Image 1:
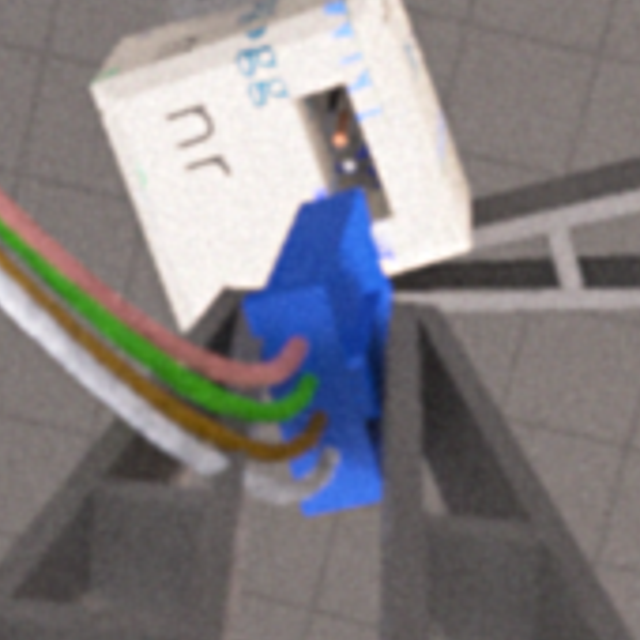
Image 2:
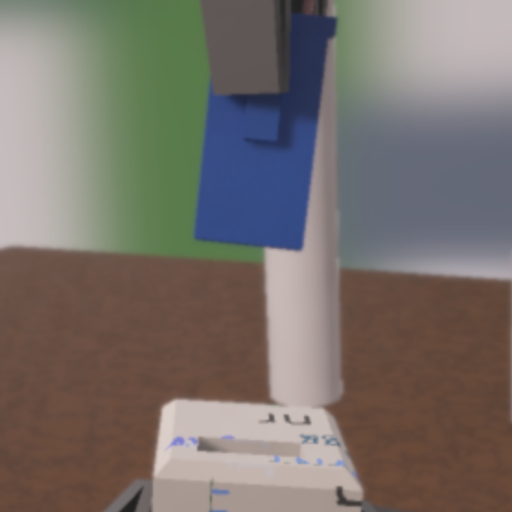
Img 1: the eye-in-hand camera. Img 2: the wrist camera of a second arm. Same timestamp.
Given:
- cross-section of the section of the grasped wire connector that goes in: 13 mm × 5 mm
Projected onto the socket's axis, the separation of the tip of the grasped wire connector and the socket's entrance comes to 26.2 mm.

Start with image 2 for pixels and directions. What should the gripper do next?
Tilt the grasped wire connector's tail end 2.7 deg to the left and 2.0 deg nearer to the camera, pivoting on its tip. Turn it 3.7 deg anticlockwise, as seen from its tail end. Move the grasped wire connector 2 mm to the right and 2 mm further from the camera. Then guide it straight in.
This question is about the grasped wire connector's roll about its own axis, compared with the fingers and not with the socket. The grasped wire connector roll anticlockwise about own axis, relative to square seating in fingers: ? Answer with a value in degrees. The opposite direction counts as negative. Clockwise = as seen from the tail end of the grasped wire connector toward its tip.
20.0
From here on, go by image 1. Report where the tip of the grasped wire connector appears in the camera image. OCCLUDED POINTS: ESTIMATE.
(353, 273)
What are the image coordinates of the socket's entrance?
(343, 158)
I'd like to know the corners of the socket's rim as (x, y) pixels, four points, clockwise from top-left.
(290, 98), (346, 79), (397, 217), (340, 235)
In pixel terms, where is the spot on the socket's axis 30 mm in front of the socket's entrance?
(323, 271)
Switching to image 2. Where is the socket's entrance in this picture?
(250, 446)
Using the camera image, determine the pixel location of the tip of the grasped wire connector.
(248, 243)
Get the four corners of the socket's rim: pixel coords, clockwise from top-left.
(197, 436), (301, 442), (305, 457), (197, 451)
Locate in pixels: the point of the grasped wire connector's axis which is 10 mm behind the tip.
(257, 161)
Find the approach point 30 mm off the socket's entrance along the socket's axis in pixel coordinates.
(265, 212)
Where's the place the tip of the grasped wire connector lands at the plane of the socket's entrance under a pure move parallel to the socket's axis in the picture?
(234, 450)
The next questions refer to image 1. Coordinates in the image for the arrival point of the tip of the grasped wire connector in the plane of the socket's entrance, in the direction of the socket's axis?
(366, 173)
